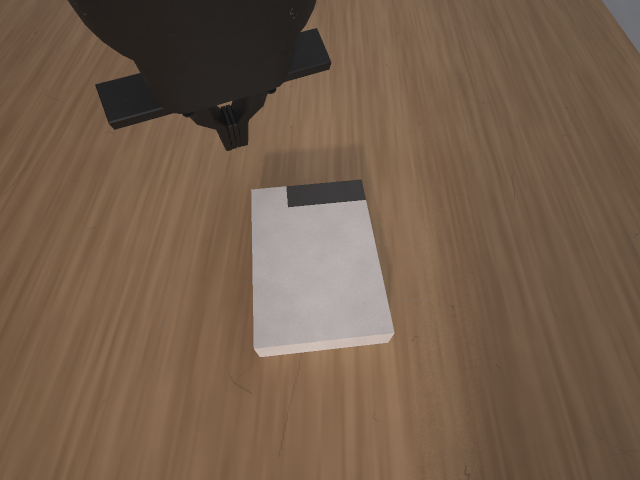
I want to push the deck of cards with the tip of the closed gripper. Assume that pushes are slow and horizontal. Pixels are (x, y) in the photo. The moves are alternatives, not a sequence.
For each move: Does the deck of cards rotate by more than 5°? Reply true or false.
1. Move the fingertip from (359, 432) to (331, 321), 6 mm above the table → false
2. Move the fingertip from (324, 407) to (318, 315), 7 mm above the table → false
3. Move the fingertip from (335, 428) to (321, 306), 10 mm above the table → false
